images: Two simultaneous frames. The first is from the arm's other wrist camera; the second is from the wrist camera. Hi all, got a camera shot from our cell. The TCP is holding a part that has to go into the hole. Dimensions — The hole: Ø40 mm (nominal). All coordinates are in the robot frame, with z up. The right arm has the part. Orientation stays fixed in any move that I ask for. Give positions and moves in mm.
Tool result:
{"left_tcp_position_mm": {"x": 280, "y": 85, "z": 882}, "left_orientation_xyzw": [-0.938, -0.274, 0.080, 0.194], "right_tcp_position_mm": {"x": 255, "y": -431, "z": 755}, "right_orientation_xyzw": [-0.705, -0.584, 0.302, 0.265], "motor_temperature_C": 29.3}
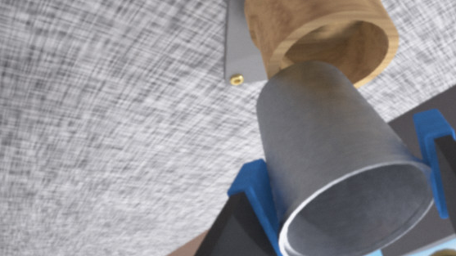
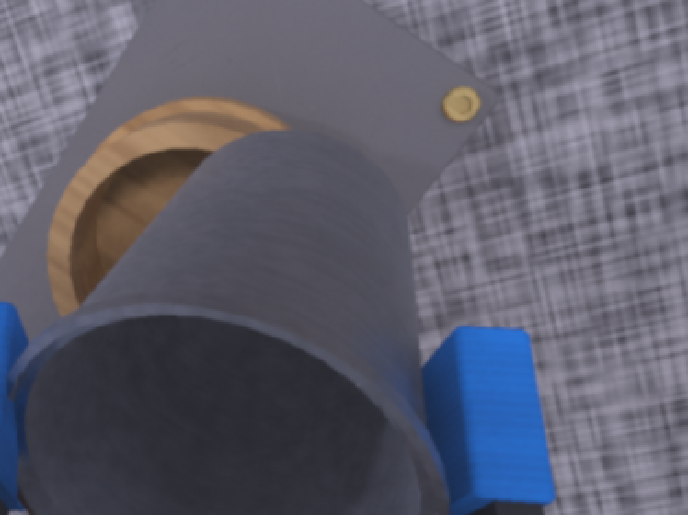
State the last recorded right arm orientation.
[-0.705, -0.584, 0.302, 0.265]
